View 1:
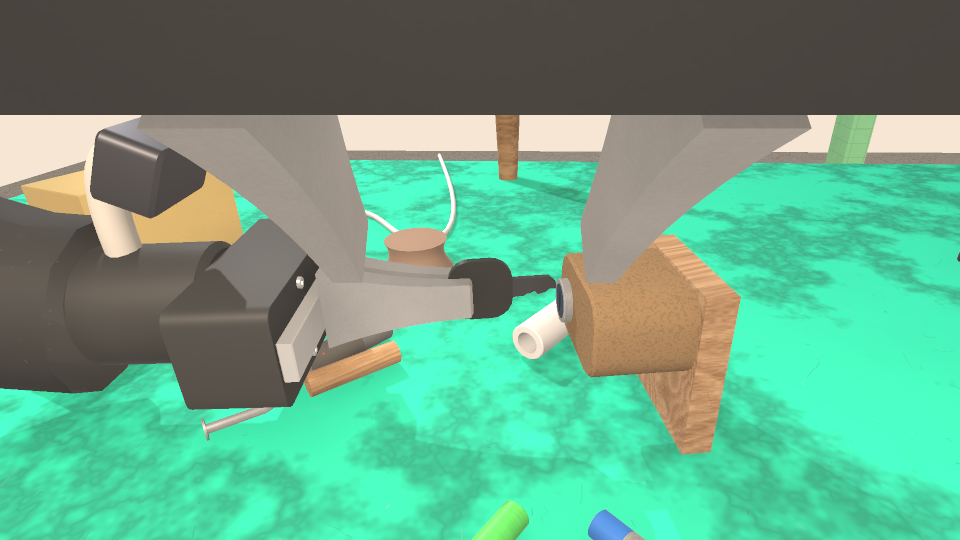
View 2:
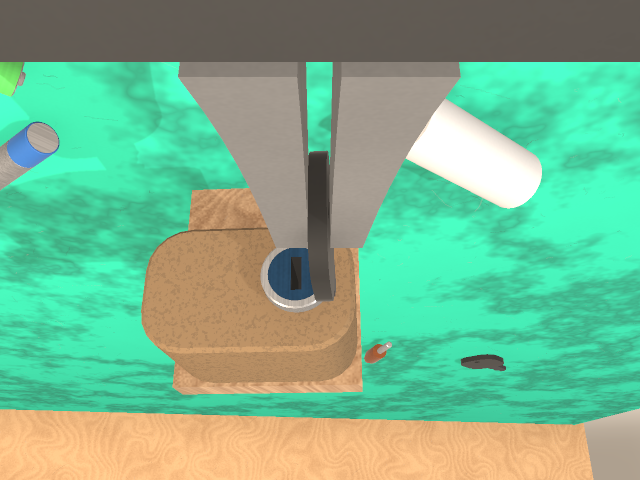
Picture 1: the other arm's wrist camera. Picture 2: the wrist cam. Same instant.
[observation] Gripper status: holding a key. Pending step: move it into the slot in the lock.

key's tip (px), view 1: [555, 284]
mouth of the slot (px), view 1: [559, 300]
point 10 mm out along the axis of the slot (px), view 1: [536, 302]
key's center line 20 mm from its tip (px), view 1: [510, 287]
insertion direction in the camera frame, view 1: [1.00, -0.06, 0.04]
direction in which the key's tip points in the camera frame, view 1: [1.00, -0.06, 0.04]
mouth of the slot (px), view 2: [296, 273]
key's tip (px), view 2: [330, 284]
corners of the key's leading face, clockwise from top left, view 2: [325, 279], [335, 279], [335, 288], [325, 289]
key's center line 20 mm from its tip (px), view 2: [326, 252]
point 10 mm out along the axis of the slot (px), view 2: [291, 258]
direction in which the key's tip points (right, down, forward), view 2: [0.07, 0.42, 0.91]
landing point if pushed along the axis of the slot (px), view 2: [330, 284]
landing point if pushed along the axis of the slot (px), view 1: [555, 284]
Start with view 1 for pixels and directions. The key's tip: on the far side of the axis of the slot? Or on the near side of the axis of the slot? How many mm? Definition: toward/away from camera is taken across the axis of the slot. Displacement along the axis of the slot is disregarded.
6.4 mm to the far side
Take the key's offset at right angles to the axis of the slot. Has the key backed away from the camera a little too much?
Yes
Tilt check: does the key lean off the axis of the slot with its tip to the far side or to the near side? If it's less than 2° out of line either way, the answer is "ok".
ok
